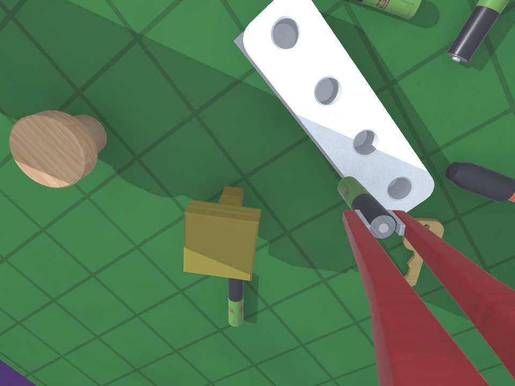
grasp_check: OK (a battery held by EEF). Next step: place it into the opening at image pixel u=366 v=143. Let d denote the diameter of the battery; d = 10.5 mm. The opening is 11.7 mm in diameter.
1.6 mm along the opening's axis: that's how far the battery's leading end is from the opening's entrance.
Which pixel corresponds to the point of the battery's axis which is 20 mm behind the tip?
x=361, y=201
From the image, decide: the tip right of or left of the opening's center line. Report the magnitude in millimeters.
7.2 mm left
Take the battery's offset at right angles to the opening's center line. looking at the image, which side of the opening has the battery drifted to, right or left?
left
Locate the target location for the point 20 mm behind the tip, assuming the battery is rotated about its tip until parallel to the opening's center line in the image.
x=360, y=202
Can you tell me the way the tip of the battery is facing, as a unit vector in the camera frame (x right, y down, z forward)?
[-0.02, -0.36, 0.93]
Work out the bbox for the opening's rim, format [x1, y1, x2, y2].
[354, 130, 379, 155]
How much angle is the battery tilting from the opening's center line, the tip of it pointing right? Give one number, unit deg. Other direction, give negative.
-0.9
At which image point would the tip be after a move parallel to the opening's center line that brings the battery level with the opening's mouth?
x=346, y=185
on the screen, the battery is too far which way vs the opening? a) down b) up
a
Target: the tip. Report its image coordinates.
x=347, y=186
